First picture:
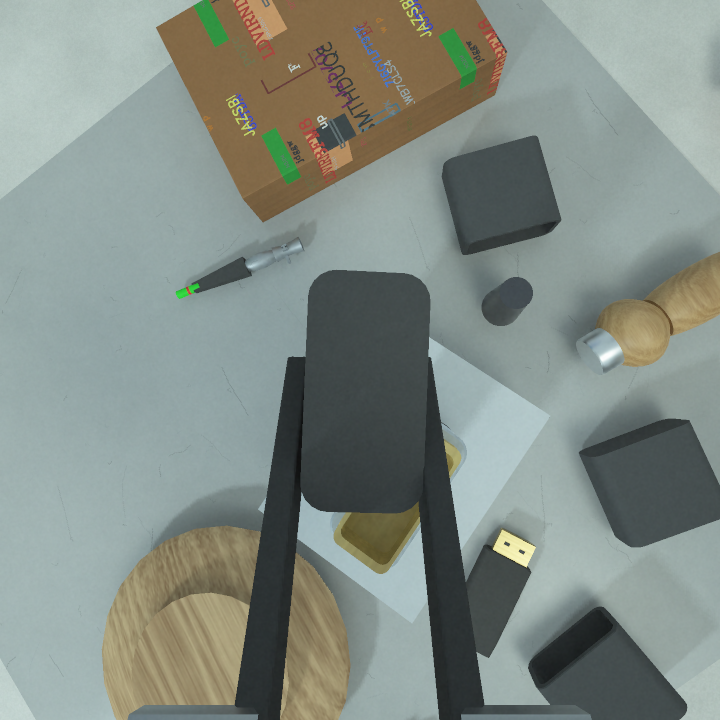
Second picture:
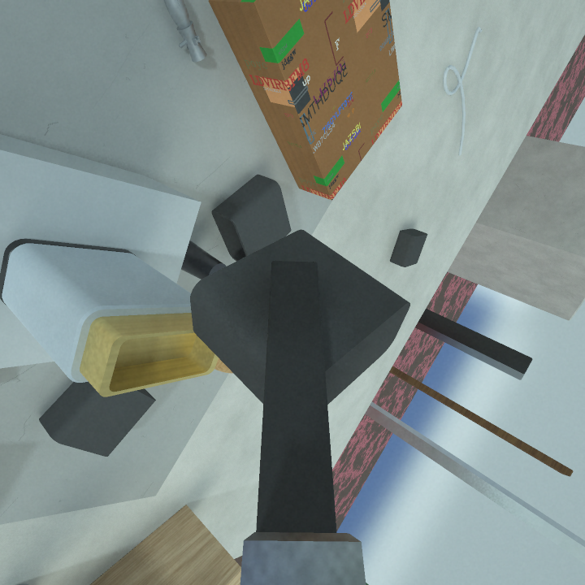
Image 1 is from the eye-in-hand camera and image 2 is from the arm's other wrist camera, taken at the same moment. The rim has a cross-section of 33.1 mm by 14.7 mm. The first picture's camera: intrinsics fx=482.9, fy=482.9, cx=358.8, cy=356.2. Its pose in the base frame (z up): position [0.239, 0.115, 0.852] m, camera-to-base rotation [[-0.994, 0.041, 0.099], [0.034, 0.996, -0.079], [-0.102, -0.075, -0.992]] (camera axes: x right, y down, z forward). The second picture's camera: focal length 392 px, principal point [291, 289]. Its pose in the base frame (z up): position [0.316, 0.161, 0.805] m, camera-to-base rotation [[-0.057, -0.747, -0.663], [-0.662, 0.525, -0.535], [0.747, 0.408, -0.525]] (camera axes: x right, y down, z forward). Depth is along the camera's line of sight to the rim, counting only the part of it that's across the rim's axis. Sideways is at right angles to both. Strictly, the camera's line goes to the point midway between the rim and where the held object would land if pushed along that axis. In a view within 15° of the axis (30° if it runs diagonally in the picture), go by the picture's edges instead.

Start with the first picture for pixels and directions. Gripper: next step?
Swing the gripped lid's rear end 9° to the left and 4° toward the top of the picture, pivoting on its leading end. Twist it 32° clockwise, as seen from its rear end. Shift the gripped lid 9.2 mm to the right and 25.9 mm toward the bottom of the picture. Then slide it straight on.
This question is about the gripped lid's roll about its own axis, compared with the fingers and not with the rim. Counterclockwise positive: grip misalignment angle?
-2°
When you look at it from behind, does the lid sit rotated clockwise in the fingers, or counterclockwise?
clockwise
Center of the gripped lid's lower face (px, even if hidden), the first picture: [355, 382]
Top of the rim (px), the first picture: [396, 497]
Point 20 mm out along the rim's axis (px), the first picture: [394, 520]
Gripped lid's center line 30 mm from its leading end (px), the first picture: [364, 390]
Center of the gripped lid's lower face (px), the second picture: [252, 280]
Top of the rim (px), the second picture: [171, 358]
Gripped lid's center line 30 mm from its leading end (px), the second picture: [340, 353]
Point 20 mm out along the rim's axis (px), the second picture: [226, 404]
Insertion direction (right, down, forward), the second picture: [-0.75, -0.41, 0.52]
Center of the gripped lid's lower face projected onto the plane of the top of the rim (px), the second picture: [246, 276]
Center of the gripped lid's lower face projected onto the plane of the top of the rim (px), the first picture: [356, 382]
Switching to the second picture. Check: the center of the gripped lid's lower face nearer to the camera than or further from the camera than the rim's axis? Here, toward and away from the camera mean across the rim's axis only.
Further
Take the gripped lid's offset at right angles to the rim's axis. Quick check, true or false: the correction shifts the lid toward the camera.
True
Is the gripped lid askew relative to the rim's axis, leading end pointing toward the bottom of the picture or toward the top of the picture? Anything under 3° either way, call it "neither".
Up
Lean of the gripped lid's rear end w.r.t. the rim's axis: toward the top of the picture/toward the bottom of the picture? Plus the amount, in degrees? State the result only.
Down, 8°
